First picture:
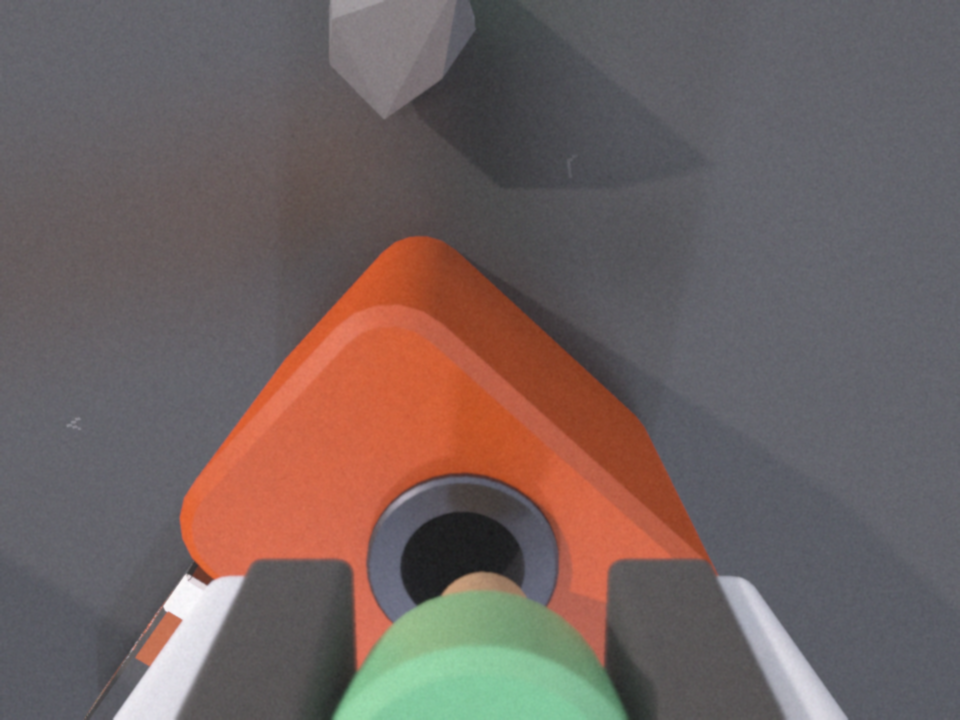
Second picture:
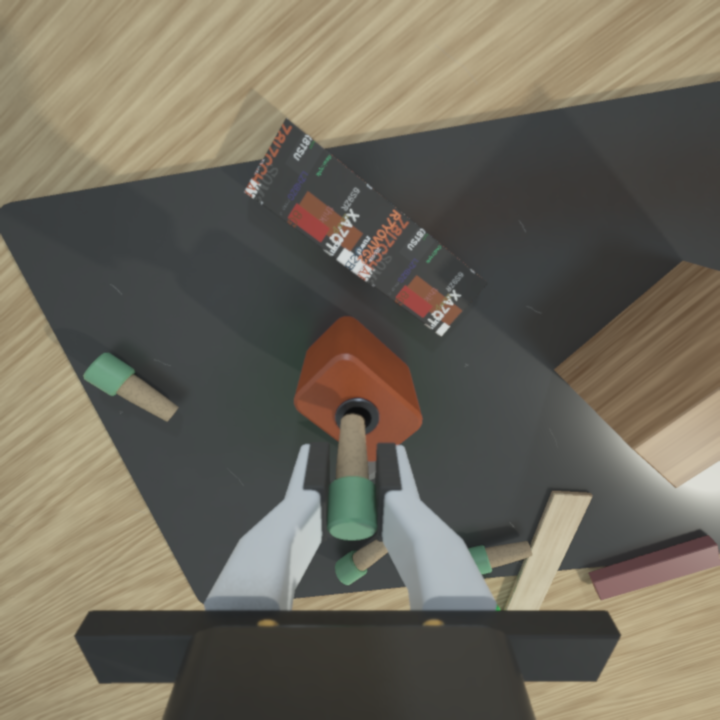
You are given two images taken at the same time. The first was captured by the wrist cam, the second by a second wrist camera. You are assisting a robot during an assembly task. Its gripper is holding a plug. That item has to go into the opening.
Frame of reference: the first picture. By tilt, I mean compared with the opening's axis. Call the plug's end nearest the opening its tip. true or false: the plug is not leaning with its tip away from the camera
false
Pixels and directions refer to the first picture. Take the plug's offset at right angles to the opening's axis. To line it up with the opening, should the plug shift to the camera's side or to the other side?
the camera's side
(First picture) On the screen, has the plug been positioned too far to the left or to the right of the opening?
It has been positioned too far to the right.
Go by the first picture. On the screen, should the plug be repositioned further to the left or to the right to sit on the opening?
It should be repositioned further to the left.
